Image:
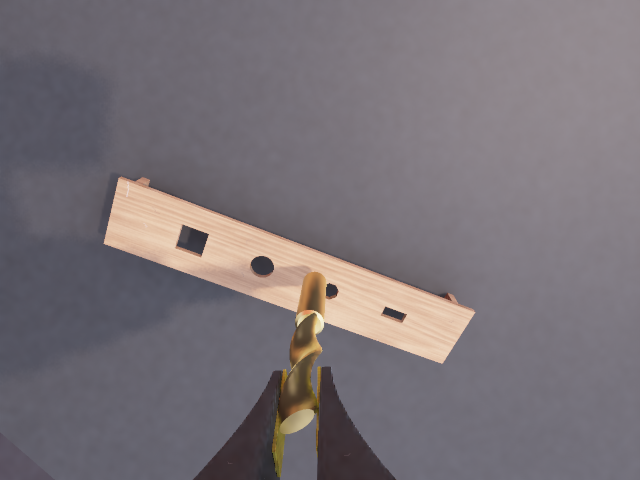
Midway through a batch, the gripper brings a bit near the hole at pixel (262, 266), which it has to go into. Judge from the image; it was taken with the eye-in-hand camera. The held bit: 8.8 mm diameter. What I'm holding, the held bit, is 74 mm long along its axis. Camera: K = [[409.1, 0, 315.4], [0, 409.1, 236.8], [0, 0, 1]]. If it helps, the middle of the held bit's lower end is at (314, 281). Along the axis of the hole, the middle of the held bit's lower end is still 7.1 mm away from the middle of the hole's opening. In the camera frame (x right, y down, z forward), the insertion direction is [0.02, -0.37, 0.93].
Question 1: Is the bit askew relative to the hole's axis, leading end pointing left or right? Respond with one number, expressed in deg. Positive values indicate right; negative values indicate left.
3

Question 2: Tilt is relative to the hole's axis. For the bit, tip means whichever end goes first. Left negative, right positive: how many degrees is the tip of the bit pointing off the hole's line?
3°

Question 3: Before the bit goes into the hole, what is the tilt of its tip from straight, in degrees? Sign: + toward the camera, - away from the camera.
-5°

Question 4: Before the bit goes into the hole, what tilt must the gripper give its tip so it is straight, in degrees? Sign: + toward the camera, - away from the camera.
+5°

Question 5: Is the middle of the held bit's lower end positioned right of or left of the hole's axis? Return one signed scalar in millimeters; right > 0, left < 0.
20.9

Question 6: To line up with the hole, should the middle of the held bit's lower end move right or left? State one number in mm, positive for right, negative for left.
-20.9

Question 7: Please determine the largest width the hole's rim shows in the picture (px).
24

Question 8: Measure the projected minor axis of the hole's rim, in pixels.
21

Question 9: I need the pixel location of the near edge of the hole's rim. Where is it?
(263, 256)

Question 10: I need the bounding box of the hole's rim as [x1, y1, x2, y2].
[250, 255, 274, 277]

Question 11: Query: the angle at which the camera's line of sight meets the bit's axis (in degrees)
23

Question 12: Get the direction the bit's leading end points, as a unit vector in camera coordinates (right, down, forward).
[0.05, -0.28, 0.96]

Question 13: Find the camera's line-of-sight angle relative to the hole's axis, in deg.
27

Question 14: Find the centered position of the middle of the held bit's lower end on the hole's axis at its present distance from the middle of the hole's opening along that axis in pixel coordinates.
(259, 275)

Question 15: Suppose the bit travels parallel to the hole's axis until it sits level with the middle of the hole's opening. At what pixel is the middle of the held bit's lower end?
(315, 273)

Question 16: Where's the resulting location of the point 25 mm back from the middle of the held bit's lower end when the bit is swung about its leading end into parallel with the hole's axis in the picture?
(313, 318)
